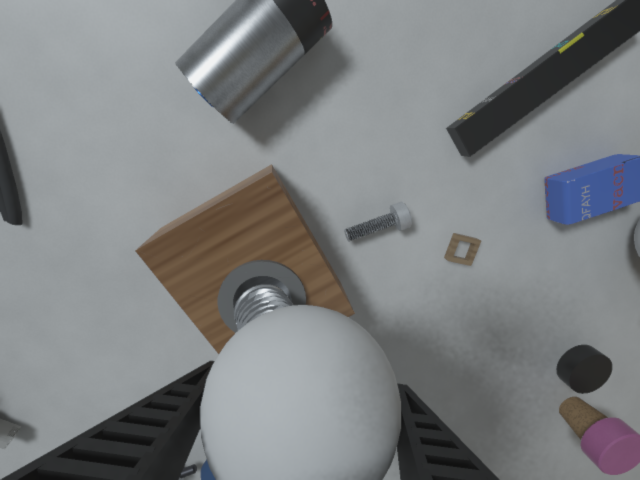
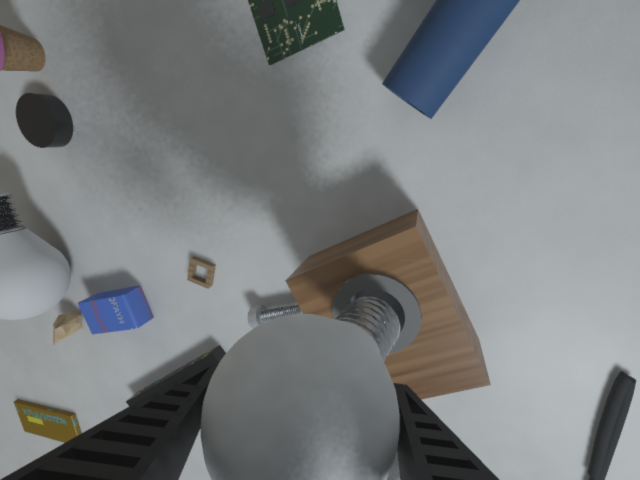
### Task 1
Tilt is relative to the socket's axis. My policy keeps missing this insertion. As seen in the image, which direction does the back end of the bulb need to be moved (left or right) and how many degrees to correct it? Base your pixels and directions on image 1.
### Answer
Left, 13 degrees
